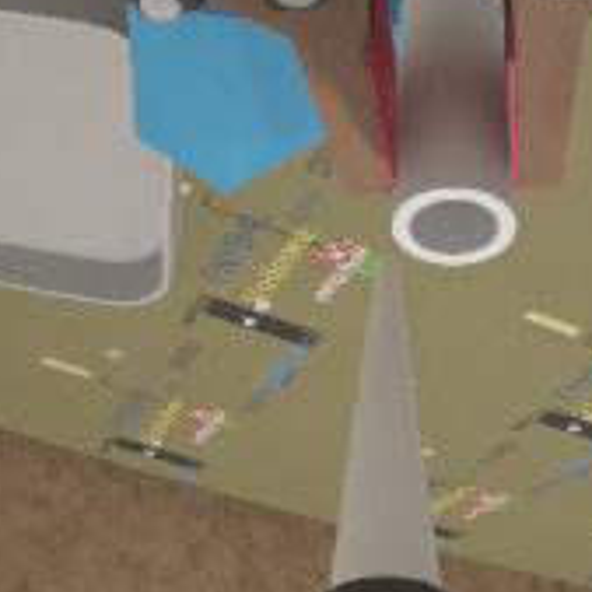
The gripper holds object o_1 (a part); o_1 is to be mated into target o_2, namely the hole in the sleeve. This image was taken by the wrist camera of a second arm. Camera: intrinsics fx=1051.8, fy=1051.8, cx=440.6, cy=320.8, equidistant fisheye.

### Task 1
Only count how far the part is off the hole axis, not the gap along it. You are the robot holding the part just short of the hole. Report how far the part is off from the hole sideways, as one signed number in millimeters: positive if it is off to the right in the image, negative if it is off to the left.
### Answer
-8.8 mm
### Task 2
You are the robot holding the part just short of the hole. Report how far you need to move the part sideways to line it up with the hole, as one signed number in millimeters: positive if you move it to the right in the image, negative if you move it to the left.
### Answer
+8.8 mm
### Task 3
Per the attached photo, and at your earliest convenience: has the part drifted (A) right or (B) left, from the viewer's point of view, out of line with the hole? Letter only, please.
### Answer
B
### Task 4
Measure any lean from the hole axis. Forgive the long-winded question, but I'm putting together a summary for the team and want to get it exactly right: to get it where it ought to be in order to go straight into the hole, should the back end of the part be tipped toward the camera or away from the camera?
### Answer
Away
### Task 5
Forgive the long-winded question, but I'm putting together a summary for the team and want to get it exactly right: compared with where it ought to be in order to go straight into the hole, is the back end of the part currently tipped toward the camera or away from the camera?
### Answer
Toward
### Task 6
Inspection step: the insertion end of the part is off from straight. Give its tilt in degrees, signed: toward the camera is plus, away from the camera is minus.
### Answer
-4°
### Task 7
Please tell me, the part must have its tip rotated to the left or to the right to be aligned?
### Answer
To the right.
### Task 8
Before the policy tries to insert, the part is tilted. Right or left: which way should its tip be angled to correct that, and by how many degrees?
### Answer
Right, 2 degrees
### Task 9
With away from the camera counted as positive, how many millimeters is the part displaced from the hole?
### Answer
-6.0 mm
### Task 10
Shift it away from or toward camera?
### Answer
Away
